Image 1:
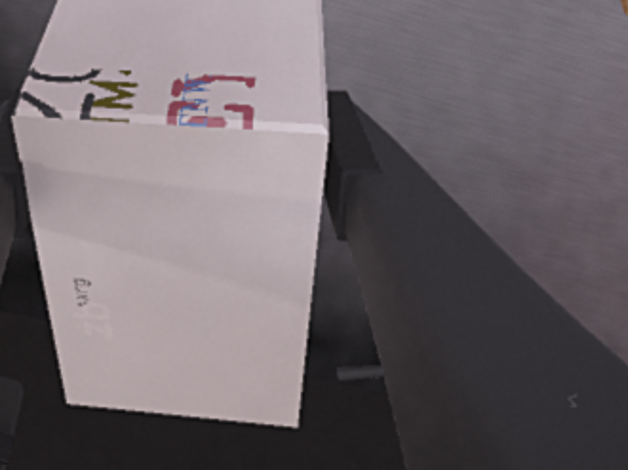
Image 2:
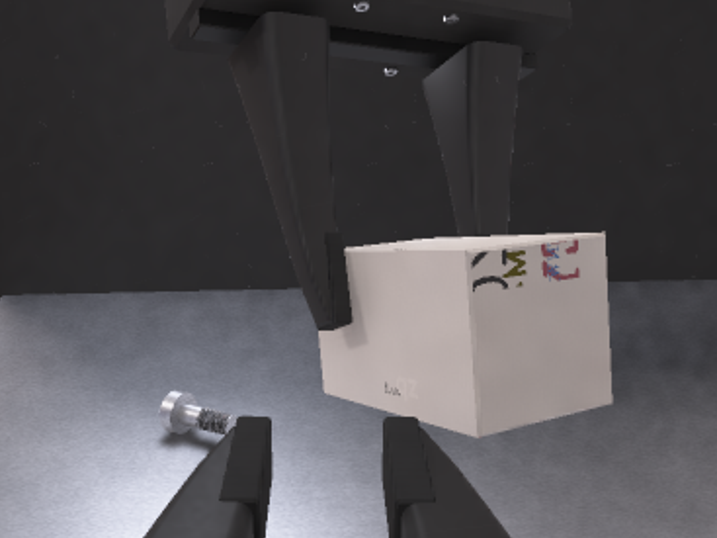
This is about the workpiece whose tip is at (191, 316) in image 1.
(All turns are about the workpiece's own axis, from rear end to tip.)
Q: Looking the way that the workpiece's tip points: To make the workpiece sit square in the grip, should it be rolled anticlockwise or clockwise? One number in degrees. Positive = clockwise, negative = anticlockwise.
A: -6
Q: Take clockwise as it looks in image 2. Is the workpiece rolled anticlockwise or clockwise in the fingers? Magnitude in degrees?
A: 6° anticlockwise
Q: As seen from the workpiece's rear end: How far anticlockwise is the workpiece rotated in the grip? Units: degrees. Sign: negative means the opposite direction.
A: -6
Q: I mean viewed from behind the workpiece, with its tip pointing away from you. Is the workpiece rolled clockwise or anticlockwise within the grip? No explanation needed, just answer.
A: clockwise
